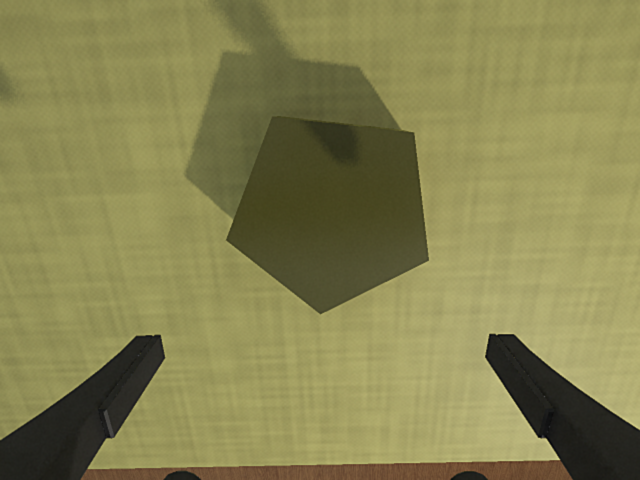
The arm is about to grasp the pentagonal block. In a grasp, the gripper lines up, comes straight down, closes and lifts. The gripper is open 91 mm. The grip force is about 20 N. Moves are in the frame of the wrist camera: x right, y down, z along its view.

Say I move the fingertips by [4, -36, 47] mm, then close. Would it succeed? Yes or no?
Yes

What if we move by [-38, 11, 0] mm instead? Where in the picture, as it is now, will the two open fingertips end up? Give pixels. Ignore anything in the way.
[30, 385] and [351, 385]

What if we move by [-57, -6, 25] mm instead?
[33, 307] and [289, 306]
